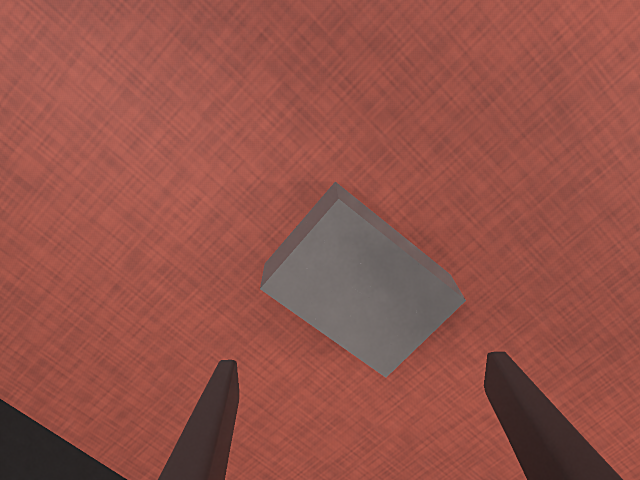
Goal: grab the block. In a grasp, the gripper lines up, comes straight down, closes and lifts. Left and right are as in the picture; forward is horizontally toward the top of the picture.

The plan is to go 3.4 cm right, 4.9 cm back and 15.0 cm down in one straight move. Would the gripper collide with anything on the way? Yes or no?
Yes
